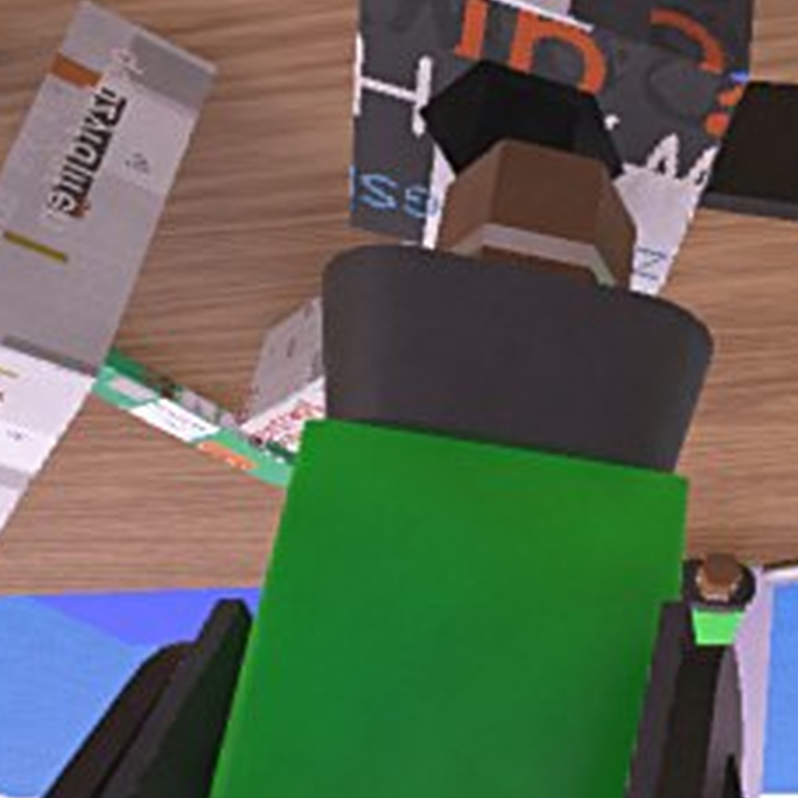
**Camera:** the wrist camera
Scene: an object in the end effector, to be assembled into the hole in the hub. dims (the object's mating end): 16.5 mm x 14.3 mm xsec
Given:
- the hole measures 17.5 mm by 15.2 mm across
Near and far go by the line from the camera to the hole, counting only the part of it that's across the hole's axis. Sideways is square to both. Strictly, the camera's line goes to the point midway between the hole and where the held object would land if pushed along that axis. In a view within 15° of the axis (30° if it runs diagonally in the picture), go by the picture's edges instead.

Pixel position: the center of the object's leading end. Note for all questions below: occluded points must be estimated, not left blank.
x=545, y=201
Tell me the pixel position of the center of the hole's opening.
x=524, y=142
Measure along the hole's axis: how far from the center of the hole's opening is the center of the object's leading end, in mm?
1.4 mm
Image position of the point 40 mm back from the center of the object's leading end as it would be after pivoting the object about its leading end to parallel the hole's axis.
x=465, y=617
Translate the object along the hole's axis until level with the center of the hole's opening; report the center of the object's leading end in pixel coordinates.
x=547, y=190
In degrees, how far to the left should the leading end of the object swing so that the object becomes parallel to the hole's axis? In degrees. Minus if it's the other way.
-1
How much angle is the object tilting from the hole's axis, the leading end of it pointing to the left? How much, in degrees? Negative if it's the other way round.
1
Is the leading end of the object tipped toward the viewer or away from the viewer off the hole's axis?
toward
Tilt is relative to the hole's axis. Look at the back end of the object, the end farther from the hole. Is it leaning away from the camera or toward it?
Away
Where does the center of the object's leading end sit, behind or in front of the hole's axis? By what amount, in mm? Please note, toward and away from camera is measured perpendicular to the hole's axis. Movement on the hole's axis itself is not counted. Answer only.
behind, 4.9 mm
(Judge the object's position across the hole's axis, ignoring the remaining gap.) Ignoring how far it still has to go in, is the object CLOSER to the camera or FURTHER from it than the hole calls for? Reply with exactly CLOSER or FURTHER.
FURTHER
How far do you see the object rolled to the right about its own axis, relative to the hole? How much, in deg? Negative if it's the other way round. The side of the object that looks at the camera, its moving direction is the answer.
-3
